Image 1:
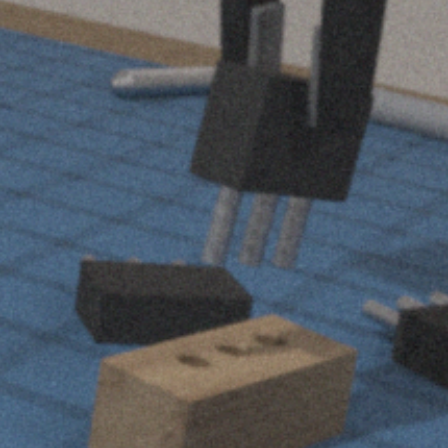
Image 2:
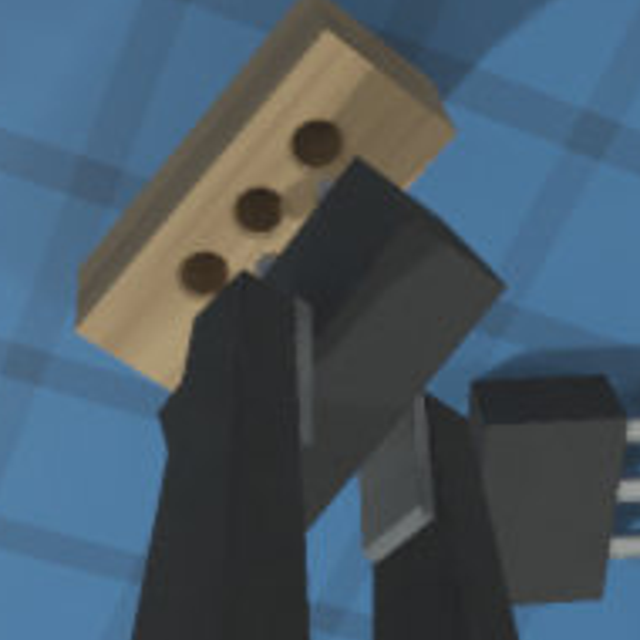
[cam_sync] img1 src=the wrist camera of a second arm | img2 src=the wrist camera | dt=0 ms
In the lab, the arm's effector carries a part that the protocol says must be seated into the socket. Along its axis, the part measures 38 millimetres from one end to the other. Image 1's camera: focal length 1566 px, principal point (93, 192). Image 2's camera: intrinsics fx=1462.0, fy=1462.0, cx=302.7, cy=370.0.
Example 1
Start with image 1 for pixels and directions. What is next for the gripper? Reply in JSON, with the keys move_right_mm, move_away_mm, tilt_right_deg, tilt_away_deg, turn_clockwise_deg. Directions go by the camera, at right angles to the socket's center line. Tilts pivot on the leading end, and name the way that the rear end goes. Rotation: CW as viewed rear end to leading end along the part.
{"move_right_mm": 0.0, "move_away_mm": -0.8, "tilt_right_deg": -6, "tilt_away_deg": -8, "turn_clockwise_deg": 0}
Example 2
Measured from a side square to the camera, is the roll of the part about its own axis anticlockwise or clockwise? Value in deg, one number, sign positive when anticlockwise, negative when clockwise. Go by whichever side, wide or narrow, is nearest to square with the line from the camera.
-35
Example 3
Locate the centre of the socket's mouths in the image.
(234, 348)
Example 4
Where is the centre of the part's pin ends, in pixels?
(248, 264)
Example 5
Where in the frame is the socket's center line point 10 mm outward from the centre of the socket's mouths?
(241, 302)
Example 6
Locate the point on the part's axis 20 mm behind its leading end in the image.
(274, 168)
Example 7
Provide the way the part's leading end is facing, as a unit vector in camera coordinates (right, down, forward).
[-0.25, 0.96, 0.13]
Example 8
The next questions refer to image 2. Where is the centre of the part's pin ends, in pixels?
(272, 269)
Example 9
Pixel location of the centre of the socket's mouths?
(260, 212)
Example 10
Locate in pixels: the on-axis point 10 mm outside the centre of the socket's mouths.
(266, 246)
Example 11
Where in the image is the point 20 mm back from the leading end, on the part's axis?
(306, 329)
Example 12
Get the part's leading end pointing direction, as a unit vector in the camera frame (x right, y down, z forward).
[-0.21, -0.39, 0.90]
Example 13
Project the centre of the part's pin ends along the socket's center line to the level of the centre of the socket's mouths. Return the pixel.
(261, 207)
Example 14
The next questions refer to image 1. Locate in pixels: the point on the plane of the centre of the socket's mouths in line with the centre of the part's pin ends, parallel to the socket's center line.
(234, 347)
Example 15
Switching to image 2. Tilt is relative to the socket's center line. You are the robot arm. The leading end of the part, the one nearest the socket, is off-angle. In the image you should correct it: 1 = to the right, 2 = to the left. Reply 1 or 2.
1
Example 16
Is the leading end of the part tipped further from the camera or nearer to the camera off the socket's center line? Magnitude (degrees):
further, 7°
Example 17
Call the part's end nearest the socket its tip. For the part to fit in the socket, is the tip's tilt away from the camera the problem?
Yes
